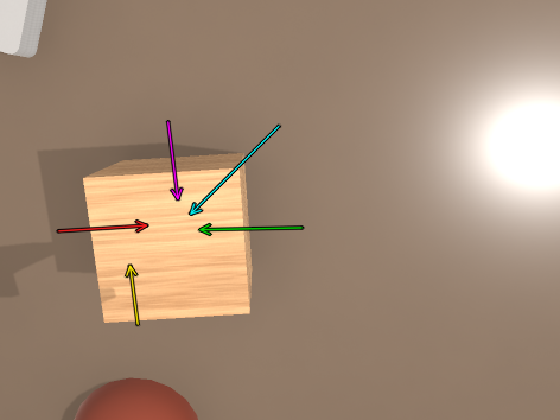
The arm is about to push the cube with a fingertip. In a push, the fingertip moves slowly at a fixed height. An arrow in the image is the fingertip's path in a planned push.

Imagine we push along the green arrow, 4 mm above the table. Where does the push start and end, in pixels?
From (301, 227) to (200, 229)

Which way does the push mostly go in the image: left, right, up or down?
left

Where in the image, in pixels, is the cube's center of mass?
(180, 229)

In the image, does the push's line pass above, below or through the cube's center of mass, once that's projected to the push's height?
Below it

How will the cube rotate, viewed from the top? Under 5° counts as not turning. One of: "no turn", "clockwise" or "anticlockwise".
clockwise
